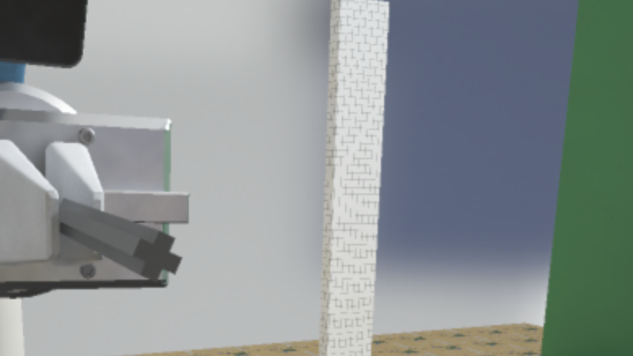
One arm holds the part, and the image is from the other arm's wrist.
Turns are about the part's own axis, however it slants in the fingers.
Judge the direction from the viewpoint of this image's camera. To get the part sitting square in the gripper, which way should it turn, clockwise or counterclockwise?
counterclockwise
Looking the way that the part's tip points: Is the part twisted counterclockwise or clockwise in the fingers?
counterclockwise
